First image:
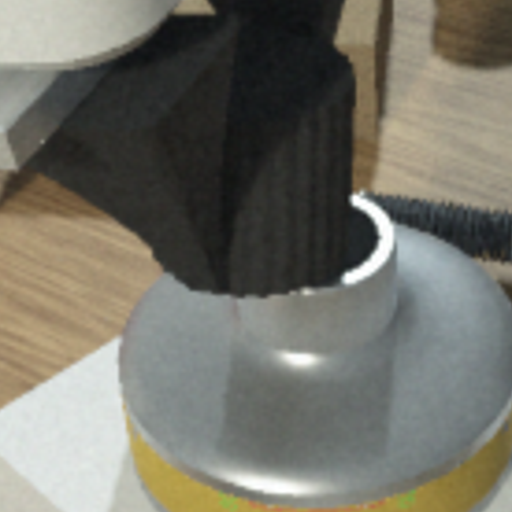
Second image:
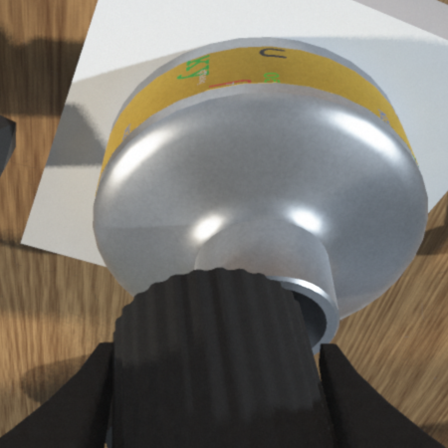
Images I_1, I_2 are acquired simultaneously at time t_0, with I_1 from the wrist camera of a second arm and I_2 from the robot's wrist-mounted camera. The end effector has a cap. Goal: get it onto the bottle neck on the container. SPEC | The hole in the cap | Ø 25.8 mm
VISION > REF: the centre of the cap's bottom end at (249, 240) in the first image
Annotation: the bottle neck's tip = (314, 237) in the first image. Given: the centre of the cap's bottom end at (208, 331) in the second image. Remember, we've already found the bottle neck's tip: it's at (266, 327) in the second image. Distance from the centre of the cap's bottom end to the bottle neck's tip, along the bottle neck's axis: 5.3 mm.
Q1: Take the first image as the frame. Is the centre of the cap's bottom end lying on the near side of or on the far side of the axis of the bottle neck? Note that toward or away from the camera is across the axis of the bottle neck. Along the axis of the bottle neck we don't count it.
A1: Near side
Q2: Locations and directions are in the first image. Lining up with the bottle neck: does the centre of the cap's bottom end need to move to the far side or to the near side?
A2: Far side
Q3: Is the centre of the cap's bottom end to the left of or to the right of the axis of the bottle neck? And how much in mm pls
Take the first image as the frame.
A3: Left, 10 mm
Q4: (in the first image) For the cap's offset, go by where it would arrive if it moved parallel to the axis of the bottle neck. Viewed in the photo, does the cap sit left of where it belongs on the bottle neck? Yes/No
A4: Yes
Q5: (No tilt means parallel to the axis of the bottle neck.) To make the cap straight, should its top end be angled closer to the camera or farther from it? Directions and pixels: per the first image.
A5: It should be angled closer to the camera.
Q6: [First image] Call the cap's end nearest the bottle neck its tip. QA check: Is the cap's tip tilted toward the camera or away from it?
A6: The tip is tilted 6° toward the camera.
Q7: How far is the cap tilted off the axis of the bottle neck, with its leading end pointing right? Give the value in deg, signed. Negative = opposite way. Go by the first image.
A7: -4
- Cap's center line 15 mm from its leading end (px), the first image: (249, 154)
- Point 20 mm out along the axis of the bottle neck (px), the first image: (308, 133)
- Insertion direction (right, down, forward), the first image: [0.09, 0.83, 0.54]
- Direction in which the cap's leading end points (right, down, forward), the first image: [0.02, 0.89, 0.46]
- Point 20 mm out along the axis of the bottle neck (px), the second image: (275, 440)
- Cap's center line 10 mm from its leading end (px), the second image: (216, 388)
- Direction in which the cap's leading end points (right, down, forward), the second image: [-0.11, -0.62, 0.77]
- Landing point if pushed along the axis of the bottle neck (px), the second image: (208, 304)
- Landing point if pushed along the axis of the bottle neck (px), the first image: (252, 267)
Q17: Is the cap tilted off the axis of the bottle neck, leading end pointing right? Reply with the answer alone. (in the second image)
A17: No
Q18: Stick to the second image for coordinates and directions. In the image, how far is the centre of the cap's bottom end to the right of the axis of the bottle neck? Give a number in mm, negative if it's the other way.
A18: -9
